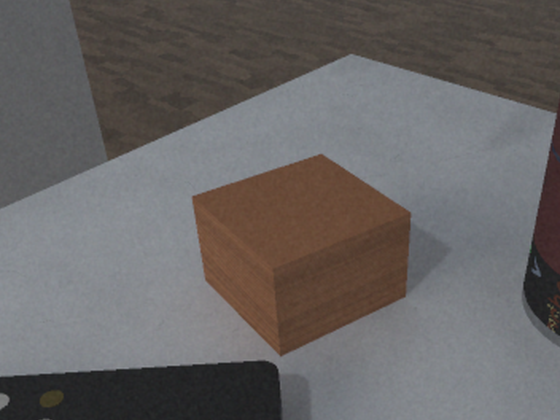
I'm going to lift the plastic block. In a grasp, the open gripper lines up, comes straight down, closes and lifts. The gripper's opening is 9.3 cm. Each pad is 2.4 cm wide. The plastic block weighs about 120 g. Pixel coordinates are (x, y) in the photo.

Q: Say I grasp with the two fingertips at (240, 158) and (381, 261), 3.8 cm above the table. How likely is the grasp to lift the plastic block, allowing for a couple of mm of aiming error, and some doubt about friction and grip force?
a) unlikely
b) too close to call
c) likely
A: b
